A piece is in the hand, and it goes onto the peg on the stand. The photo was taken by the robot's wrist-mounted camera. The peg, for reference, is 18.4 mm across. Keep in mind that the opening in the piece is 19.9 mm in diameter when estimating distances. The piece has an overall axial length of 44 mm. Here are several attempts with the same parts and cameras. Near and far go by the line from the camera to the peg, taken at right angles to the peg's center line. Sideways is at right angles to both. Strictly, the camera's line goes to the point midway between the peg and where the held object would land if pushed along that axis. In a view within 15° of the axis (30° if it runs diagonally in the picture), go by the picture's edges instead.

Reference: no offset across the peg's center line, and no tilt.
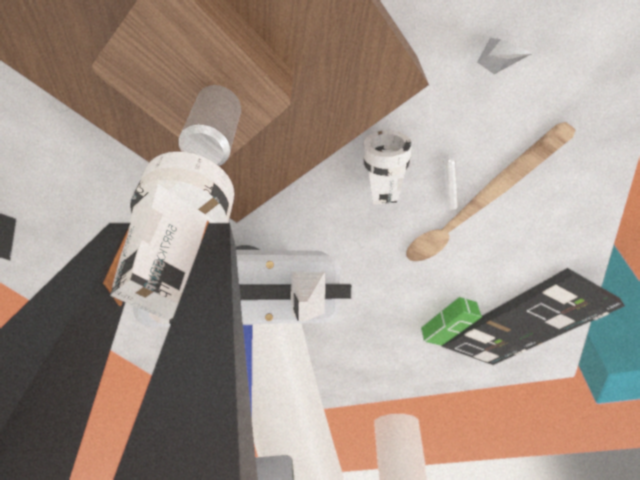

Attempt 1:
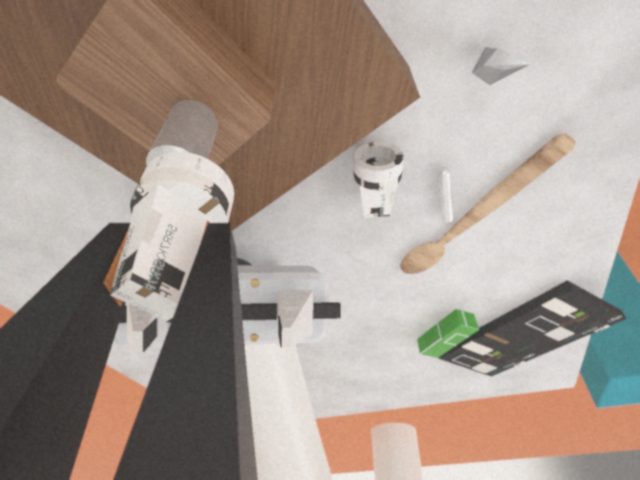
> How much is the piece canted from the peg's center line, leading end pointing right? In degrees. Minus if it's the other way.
0.0
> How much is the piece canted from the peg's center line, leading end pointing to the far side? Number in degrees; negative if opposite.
0.1
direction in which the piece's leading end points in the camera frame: [0.00, -0.74, 0.68]

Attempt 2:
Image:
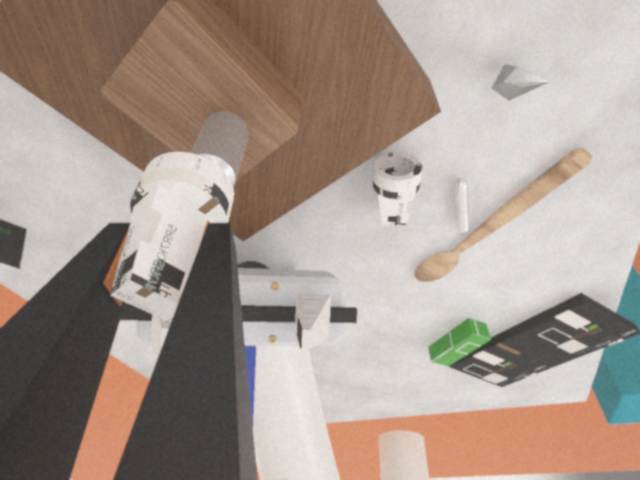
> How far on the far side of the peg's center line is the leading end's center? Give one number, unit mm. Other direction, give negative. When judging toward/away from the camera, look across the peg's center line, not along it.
-4
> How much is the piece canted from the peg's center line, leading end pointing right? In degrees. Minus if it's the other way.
-2.3
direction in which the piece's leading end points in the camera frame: [0.00, -0.74, 0.68]

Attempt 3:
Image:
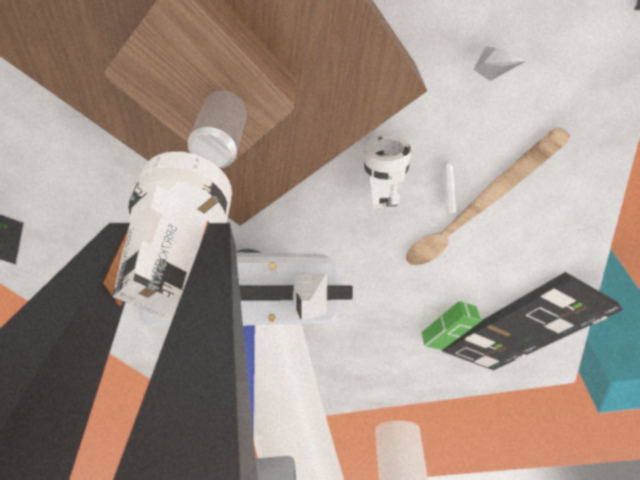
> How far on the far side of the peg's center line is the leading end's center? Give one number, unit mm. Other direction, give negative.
-2
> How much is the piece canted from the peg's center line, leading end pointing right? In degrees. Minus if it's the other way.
-2.5
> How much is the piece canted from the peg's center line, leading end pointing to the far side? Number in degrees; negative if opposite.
-0.5
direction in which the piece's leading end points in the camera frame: [-0.03, -0.74, 0.67]

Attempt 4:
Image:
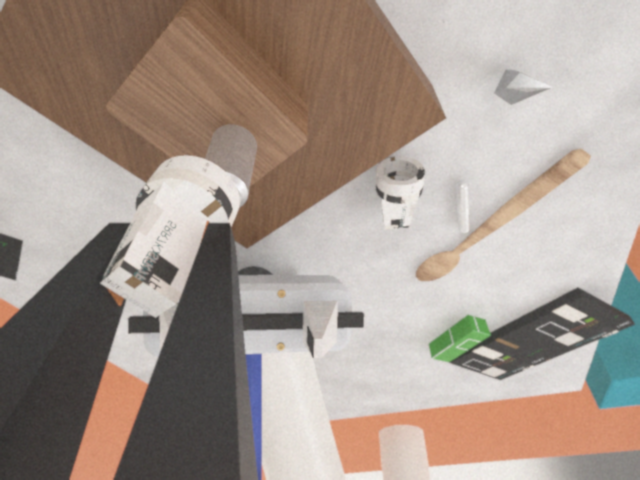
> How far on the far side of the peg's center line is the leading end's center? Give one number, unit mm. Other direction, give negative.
-4
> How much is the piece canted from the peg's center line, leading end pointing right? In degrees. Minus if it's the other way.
7.2
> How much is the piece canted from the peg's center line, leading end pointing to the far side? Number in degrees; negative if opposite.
4.6
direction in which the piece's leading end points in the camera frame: [0.08, -0.64, 0.76]
